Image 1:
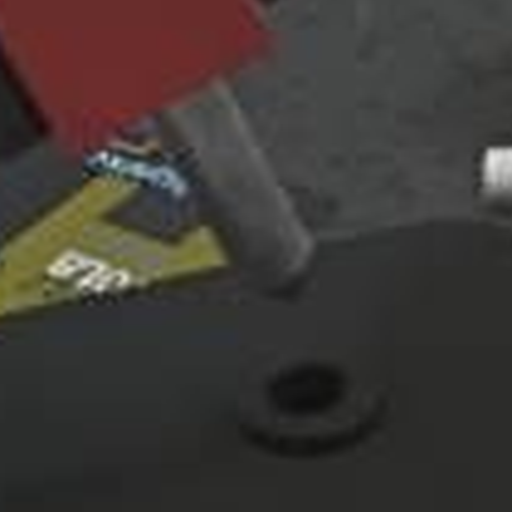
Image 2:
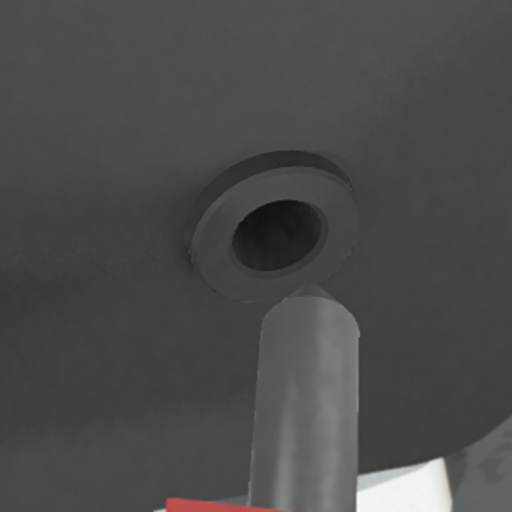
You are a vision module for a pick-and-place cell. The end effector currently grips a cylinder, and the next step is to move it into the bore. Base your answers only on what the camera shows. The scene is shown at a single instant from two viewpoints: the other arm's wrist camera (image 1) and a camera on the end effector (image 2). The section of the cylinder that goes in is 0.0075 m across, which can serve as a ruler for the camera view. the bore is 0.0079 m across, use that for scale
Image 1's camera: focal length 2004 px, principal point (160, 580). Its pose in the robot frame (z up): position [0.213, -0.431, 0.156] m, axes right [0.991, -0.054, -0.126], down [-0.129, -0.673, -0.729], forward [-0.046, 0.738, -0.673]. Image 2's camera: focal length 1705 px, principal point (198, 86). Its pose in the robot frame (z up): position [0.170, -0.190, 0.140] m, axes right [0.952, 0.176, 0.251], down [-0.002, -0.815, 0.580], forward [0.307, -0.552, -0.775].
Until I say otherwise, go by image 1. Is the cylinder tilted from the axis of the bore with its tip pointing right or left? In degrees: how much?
Right, 19 degrees

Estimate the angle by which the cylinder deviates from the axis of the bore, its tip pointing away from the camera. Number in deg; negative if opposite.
5

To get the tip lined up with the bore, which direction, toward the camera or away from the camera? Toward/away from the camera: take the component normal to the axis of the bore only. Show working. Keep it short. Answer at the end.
Image 1: tip at (293, 297), bore at (307, 386)
Image 2: tip at (311, 291), bore at (278, 239)
Let g be the gap along the axis, d the offset away from image 1's camera, and s the offset to the right in image 1
s ≈ -0.5 mm
In image 1 it looks 8.3 mm out along the axis: 0.79 g + 0.61 d = 8.3
In image 2 it looks 4.7 mm out along the axis: 0.71 g - 0.6 d + 0.38 s = 4.7
Solving: g = 8.8 mm, d = 2.2 mm
Final answer: Toward

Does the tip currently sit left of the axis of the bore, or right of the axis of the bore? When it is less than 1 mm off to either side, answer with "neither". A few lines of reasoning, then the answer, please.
Tip at (293, 297), bore at (307, 386)
Gap along the axis ≈ 8.8 mm
Pushed straight in, it lands at (300, 373)
Its miss has a component of 5.2 px left
Scale that way ≈ 10.47 px/mm
Offset = 5.2 / 10.47 = 0.5 mm
Final answer: neither
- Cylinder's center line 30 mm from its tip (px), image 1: (151, 42)
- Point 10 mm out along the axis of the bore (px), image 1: (299, 299)
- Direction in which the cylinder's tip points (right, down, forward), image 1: [0.44, 0.61, 0.67]
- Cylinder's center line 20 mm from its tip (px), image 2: (303, 489)
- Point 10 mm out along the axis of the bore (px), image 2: (314, 321)
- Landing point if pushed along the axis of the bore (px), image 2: (279, 219)
